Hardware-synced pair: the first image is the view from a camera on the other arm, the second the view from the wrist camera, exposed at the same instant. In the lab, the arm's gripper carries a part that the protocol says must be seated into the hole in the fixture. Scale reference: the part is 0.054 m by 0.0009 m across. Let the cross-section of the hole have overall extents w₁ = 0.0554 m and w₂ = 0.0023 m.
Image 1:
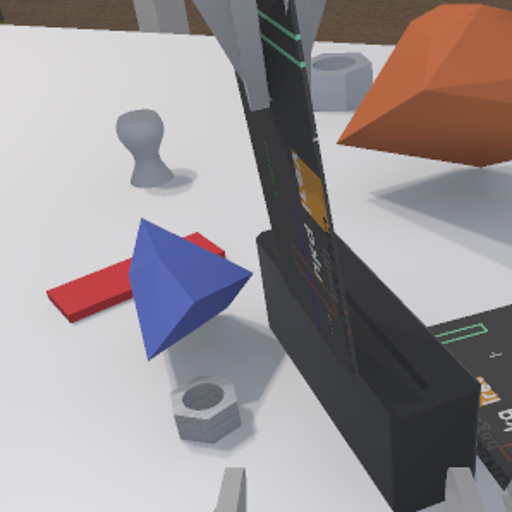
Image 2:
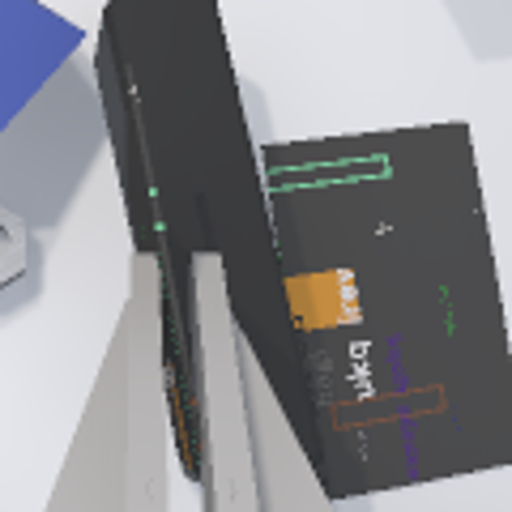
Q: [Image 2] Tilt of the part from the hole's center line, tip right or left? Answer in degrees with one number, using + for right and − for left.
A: 5
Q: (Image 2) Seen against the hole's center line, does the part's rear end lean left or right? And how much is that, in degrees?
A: 5 degrees left
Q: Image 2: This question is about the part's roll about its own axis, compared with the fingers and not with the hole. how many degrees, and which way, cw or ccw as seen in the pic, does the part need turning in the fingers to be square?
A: 11° cw
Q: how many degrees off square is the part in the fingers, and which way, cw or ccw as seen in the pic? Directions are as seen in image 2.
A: 11° ccw
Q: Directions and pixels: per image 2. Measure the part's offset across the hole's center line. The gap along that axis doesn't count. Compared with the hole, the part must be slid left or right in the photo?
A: Right
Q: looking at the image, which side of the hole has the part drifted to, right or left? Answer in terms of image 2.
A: left
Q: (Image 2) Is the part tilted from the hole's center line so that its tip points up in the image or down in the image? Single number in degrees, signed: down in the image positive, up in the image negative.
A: -1
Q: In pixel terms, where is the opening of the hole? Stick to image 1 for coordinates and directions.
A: [376, 330]
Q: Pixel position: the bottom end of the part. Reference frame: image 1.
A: [318, 329]
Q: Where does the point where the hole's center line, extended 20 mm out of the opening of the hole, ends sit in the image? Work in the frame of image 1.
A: [373, 265]
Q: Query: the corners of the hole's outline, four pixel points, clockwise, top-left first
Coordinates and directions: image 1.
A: [332, 284], [339, 282], [430, 386], [421, 389]
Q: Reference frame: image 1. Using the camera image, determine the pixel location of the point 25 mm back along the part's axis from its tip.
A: [301, 247]
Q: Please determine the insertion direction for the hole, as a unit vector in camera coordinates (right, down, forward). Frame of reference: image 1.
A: [0.09, 0.76, 0.65]
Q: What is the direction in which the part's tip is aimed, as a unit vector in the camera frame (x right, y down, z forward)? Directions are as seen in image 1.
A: [0.17, 0.72, 0.67]
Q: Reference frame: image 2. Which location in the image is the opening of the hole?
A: [227, 320]
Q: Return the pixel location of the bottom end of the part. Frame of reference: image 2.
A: [153, 319]
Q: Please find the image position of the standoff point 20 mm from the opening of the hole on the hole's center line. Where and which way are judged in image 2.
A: [246, 311]
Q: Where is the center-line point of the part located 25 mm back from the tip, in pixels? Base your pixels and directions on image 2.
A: [156, 309]
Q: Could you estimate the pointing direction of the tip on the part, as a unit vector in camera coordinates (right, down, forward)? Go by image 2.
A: [0.00, 0.20, 0.98]
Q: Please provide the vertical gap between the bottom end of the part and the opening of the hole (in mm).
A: 3.6
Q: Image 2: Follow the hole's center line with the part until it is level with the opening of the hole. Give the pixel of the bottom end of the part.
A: [151, 320]
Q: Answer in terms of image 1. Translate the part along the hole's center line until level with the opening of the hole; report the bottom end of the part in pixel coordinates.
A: [320, 340]
